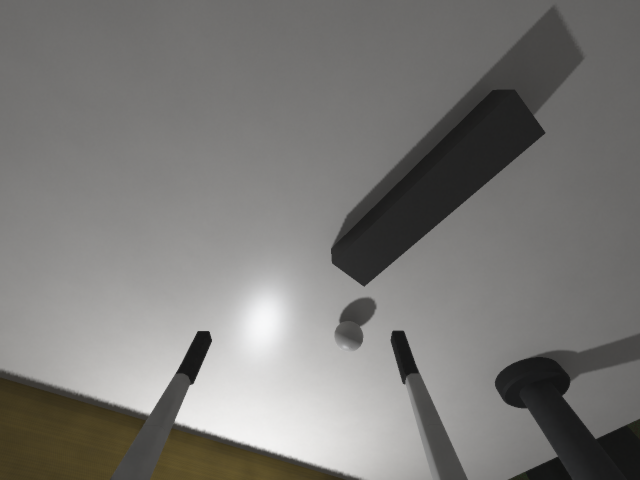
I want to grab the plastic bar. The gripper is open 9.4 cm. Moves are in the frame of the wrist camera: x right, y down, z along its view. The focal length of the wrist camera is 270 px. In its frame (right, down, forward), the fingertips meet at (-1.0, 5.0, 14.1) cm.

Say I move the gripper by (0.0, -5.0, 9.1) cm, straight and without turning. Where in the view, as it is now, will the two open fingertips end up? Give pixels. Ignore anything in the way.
(254, 239) and (363, 239)

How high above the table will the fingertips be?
4.3 cm

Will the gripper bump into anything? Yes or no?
No

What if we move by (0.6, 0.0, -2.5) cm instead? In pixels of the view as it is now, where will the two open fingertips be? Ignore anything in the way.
(202, 356) and (421, 356)

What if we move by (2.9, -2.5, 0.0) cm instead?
(266, 287) and (445, 286)
